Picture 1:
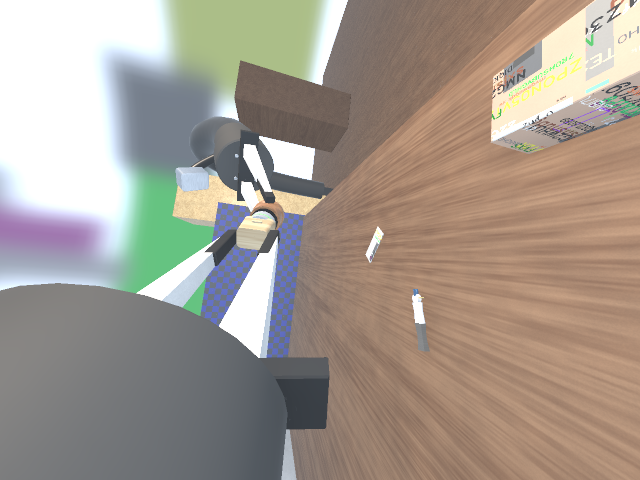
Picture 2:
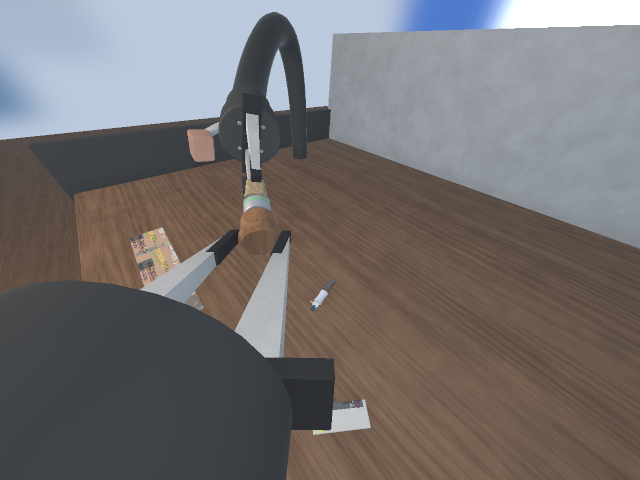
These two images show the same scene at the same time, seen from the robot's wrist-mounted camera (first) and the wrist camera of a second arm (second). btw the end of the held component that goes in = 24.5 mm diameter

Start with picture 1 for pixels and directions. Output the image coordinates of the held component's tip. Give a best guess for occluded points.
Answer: [263, 222]
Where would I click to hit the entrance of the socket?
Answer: [264, 221]
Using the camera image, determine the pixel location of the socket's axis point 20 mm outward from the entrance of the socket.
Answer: [259, 228]
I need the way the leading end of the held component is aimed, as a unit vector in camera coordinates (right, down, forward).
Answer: [-0.02, -0.38, 0.92]
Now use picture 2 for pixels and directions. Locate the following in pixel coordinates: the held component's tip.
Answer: [257, 215]
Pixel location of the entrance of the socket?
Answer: [258, 220]
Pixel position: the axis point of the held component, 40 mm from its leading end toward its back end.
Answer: [255, 189]
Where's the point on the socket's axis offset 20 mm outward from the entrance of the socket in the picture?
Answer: [257, 206]
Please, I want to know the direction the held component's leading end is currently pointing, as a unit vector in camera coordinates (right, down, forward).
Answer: [0.23, 0.74, -0.63]
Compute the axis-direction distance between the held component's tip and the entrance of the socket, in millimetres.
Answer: 7.2 mm
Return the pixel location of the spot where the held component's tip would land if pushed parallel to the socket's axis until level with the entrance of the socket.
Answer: [258, 221]
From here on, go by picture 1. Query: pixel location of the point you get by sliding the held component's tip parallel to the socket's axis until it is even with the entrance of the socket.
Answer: [264, 220]
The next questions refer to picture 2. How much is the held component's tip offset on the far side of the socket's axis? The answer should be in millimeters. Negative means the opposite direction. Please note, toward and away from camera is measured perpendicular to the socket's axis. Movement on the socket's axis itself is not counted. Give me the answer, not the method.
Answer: +0.3
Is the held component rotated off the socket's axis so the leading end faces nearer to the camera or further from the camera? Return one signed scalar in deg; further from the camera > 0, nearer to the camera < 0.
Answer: 0
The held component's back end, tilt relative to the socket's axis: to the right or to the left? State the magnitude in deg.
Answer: 0 degrees
